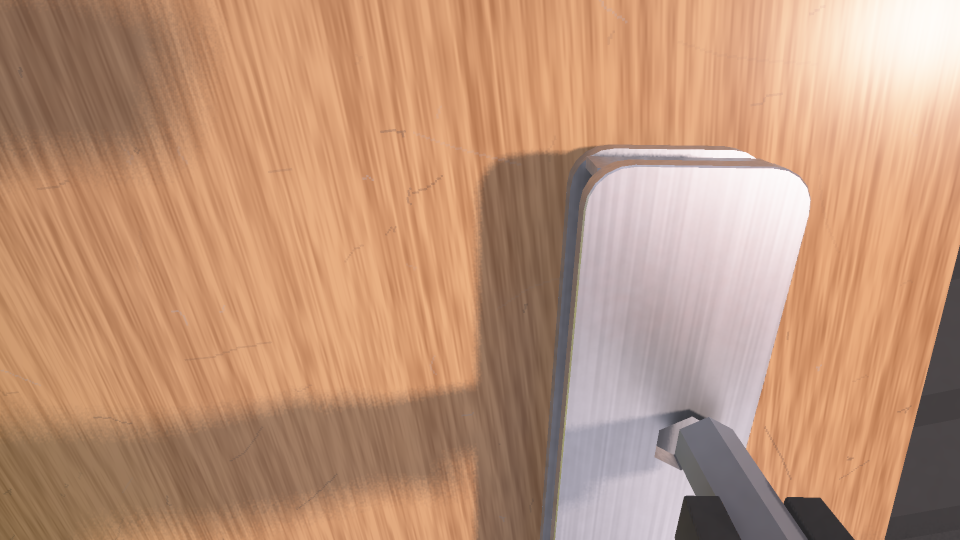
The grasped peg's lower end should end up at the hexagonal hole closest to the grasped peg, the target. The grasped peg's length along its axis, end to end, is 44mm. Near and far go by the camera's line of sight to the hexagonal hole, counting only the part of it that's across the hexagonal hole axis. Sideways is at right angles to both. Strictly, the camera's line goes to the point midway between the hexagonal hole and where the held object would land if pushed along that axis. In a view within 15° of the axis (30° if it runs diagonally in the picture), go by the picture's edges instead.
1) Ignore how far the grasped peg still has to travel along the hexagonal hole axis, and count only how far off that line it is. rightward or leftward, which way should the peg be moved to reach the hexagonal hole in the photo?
leftward
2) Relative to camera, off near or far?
Near
